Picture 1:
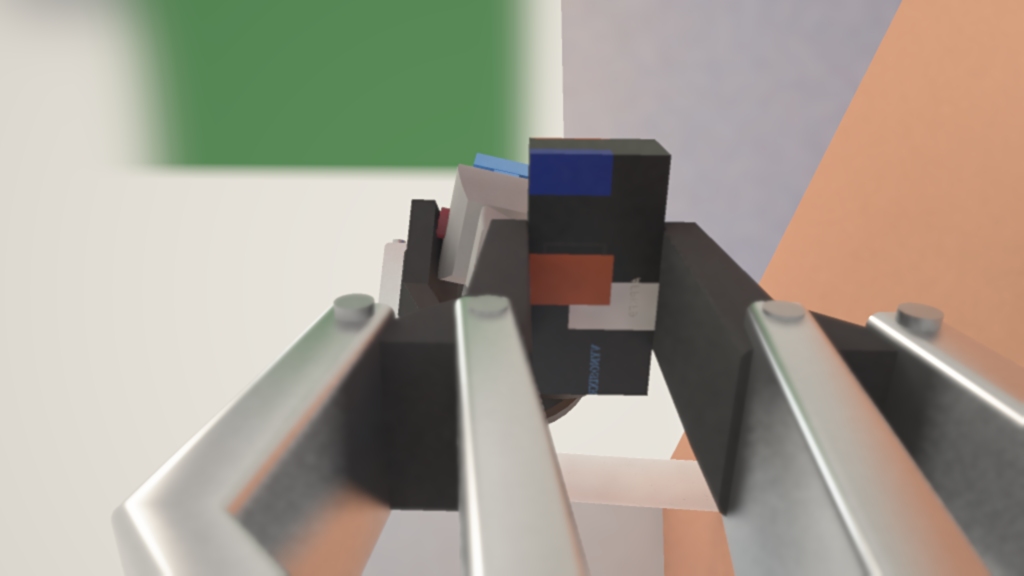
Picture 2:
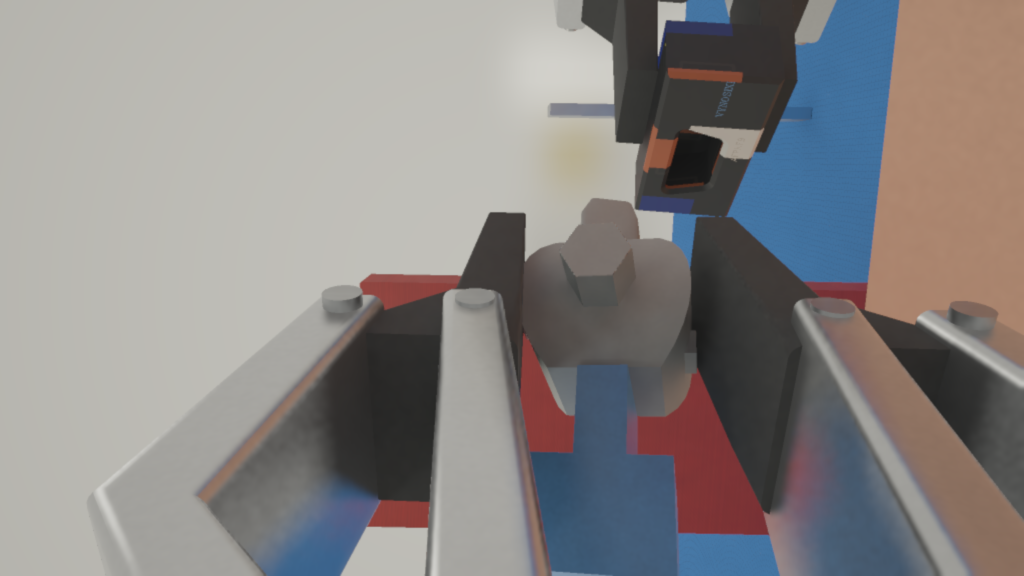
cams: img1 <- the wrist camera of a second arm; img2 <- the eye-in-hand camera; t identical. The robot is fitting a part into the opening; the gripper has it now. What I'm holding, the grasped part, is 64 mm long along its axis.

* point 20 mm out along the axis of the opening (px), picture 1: (574, 209)
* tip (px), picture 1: (490, 260)
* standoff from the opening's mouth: 29 mm
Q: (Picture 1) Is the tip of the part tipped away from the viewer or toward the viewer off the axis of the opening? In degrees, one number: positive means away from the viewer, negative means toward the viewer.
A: 0
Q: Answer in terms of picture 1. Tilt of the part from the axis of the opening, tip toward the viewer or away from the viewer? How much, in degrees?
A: 0°
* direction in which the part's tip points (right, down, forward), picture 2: [0.10, -0.86, 0.50]
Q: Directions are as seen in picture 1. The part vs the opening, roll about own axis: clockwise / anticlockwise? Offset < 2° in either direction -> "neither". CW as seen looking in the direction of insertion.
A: anticlockwise
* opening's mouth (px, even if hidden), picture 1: (582, 236)
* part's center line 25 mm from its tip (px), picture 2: (610, 341)
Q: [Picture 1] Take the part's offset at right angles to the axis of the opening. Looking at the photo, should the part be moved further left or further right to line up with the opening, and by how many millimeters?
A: Further right, 20 mm
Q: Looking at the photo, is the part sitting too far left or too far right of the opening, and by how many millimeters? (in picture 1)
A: Too far left, 20 mm
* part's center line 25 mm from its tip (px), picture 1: (495, 229)
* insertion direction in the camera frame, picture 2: [0.11, -0.86, 0.50]
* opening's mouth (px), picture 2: (694, 165)
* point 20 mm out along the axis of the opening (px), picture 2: (696, 237)
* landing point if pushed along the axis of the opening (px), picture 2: (618, 108)
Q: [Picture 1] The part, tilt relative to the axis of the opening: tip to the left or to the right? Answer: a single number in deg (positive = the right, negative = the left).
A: -1
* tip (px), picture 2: (614, 221)
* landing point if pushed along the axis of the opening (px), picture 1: (485, 309)
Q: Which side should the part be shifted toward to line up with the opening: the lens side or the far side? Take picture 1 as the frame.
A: the lens side
